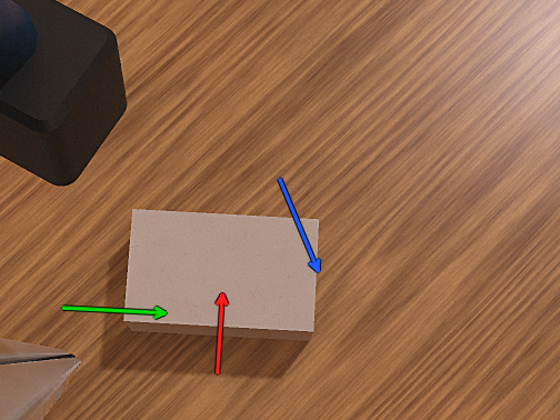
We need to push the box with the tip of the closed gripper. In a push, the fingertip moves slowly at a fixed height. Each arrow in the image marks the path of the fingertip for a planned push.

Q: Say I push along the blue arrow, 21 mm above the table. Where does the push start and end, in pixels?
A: From (279, 179) to (317, 270)

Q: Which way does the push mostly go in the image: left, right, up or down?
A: down

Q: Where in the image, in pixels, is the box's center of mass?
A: (223, 276)

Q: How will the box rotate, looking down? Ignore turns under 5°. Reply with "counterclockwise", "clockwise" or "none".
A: clockwise
